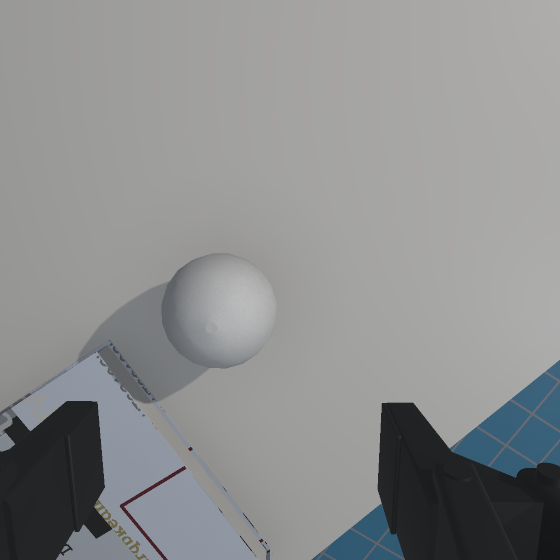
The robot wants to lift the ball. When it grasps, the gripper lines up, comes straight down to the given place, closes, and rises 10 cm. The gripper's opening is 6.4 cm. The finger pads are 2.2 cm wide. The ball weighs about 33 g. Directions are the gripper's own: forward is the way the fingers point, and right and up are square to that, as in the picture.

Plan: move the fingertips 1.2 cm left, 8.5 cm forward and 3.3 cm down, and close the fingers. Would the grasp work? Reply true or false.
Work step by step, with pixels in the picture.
Open fingertips: (154, 403) and (306, 404)
Their height above the table: 2.9 cm
Way in: clear.
Between the pads: nothing. They close 0.6 cm to the side of it.
Answer: false
